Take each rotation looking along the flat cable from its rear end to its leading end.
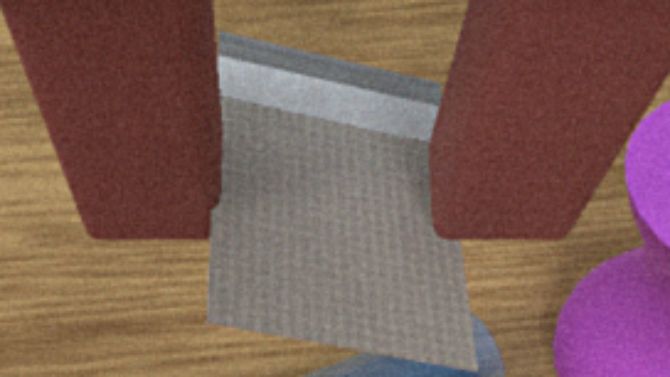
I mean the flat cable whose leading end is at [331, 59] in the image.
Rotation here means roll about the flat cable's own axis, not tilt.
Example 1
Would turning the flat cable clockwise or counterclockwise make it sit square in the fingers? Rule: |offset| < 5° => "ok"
Counterclockwise

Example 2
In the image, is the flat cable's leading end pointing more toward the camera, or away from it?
Away
